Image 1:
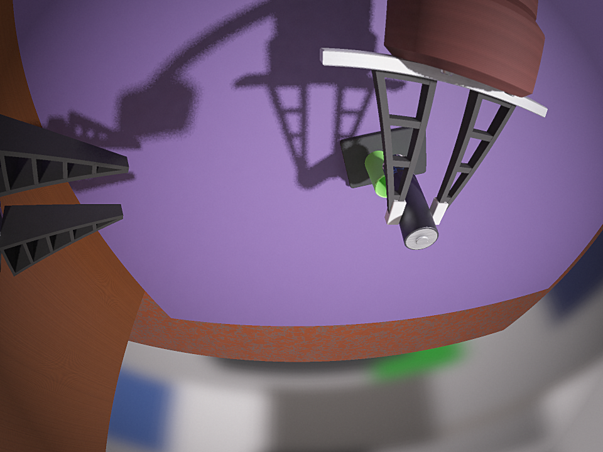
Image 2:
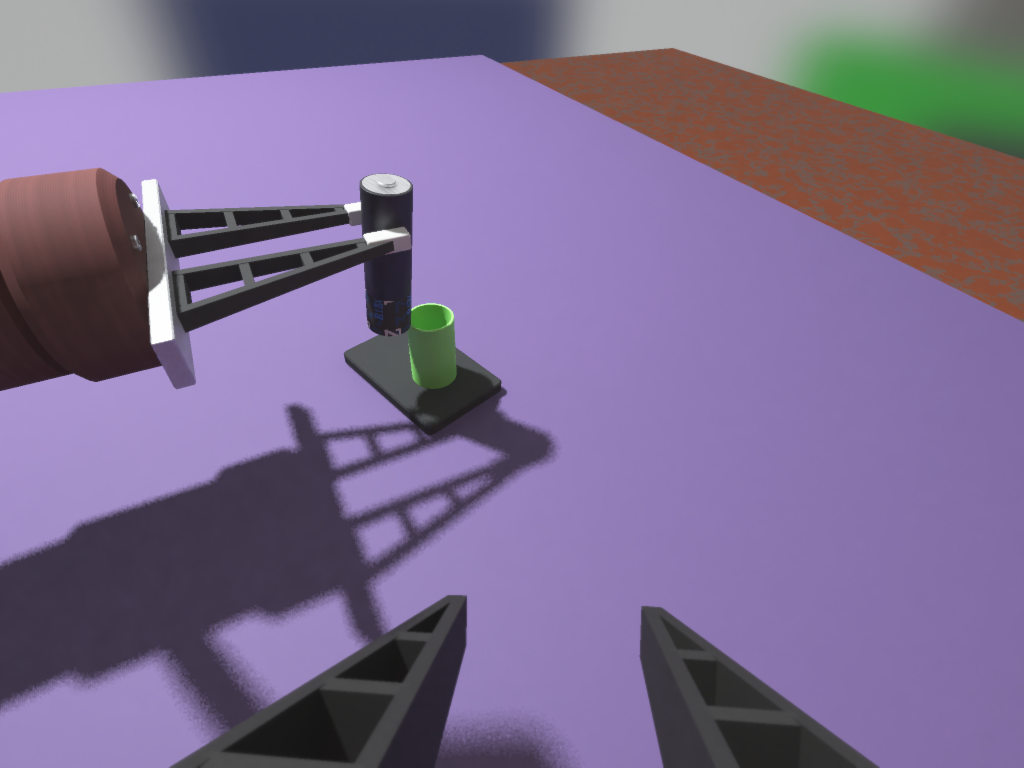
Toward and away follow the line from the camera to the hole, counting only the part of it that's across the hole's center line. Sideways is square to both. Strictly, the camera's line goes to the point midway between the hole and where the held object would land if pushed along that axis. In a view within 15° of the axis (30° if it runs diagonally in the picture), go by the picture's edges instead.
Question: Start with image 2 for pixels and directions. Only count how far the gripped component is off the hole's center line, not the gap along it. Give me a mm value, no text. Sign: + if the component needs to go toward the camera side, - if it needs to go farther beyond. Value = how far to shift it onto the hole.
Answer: -5.4

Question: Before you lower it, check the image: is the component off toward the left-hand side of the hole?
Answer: Yes

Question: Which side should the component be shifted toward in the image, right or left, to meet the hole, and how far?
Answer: Right, 20.2 mm

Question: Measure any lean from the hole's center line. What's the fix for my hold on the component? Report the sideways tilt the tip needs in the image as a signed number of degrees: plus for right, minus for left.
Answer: 6°

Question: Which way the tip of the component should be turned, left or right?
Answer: It should be turned to the right.

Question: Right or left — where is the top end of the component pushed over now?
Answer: It is pushed over to the right.
